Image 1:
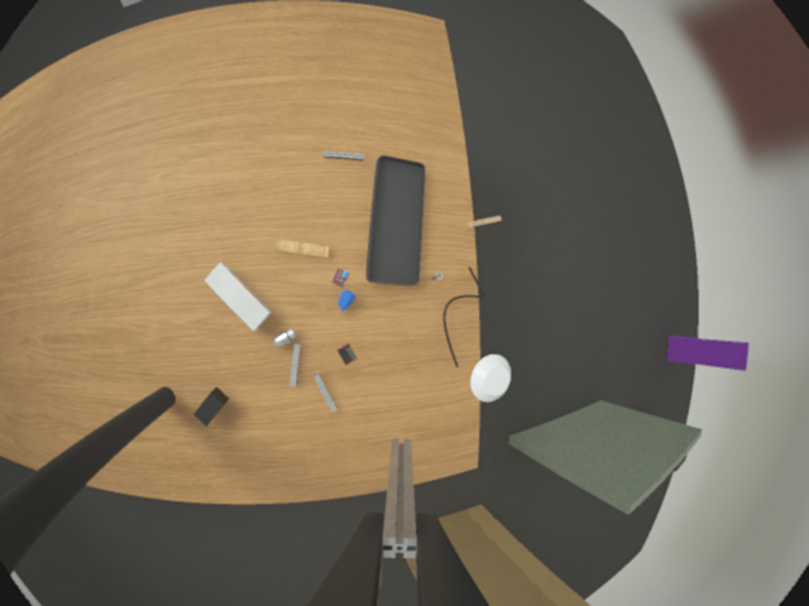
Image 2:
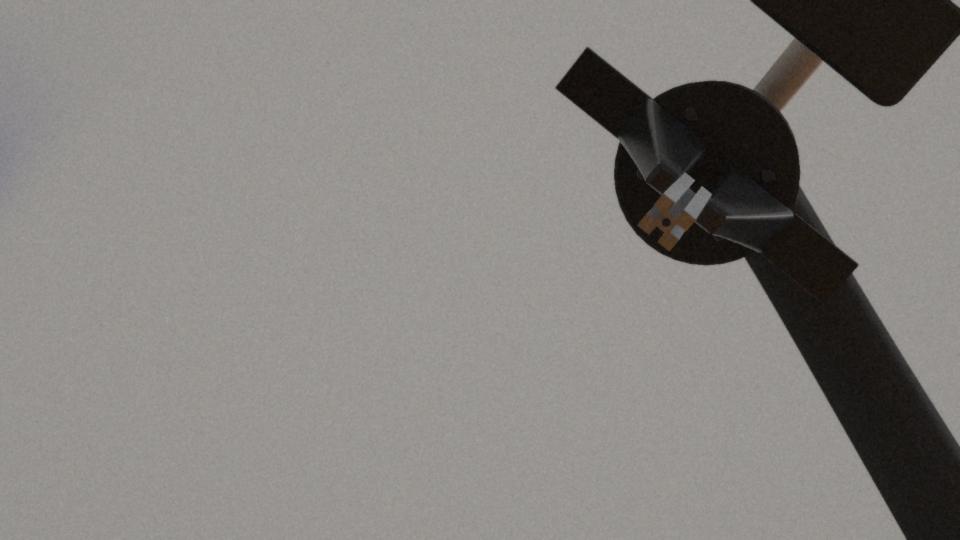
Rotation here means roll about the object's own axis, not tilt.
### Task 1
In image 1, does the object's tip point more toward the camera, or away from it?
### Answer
Away
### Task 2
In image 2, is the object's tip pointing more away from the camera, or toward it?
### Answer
Toward
